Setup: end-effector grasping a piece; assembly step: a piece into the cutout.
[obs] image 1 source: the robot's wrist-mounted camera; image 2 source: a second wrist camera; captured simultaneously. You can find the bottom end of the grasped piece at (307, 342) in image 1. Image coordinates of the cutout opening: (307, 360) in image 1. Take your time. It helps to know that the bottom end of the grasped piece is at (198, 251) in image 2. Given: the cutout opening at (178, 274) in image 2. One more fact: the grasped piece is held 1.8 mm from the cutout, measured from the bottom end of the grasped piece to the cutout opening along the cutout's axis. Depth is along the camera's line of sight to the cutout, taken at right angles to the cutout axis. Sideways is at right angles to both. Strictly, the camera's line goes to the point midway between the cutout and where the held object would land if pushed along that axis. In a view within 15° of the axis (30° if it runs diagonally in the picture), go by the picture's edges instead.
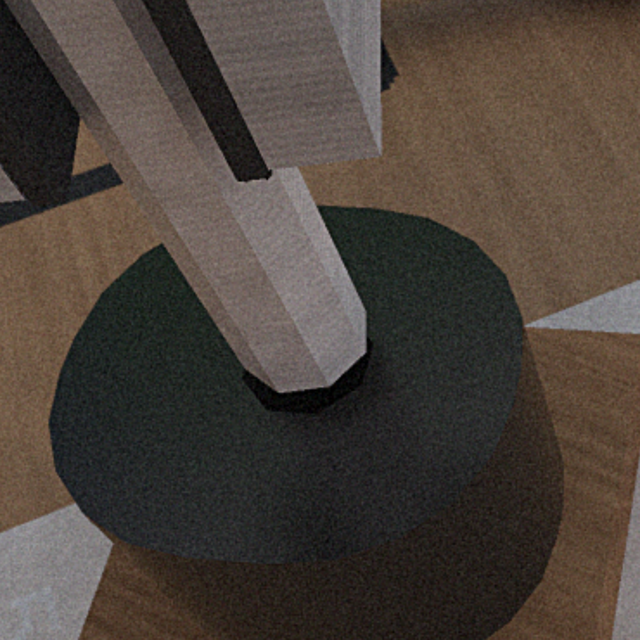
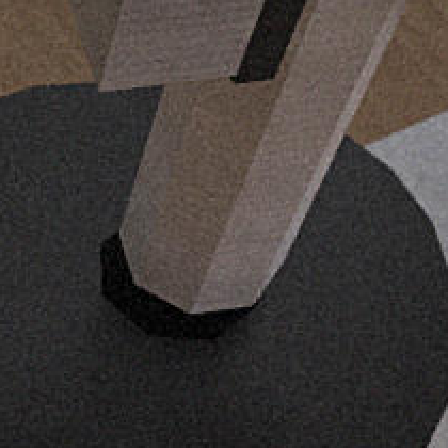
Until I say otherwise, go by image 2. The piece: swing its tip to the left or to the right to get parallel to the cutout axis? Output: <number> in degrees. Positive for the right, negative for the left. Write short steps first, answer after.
Tip at (198, 251)
10 mm back along its center line: (254, 109)
If it were straight, that would be at (255, 109)
The difference has a component of 1.5 px to the left
At about 24.86 px/mm, that's 1.5 / 24.86 = 0.1 mm
Its top leans asin(0.1 / 10) = 1° that way, so its tip points to the right
So: -1
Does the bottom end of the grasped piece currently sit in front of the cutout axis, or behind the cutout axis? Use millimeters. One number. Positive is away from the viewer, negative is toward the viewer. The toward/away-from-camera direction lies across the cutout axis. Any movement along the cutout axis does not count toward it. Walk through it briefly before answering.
Image 2: tip at (198, 251), cutout at (178, 274)
Image 1: tip at (307, 342), cutout at (307, 360)
Let g be the gap along the axis, d the offset away from image 2's camera, and s the offset to the right in image 2
s ≈ 0.5 mm
In image 2 it looks 1.3 mm out along the axis: 0.61 g + 0.8 d = 1.3
In image 1 it looks 0.5 mm across the axis (right is positive): 0.84 d + 0.55 s = 0.5
Solving: g = 1.8 mm, d = 0.3 mm
So: +0.3
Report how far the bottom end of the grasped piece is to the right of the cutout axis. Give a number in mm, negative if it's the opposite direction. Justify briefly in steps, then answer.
Tip at (198, 251), cutout at (178, 274)
Gap along the axis ≈ 1.8 mm
Pushed straight in, it lands at (189, 273)
Its miss has a component of 10.7 px to the right
Scale that way ≈ 21.36 px/mm
Offset = 10.7 / 21.36 = 0.5 mm
So: +0.5
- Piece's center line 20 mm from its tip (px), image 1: (158, 76)
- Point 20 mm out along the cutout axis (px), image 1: (165, 107)
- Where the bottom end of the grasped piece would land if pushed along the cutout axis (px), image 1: (317, 360)
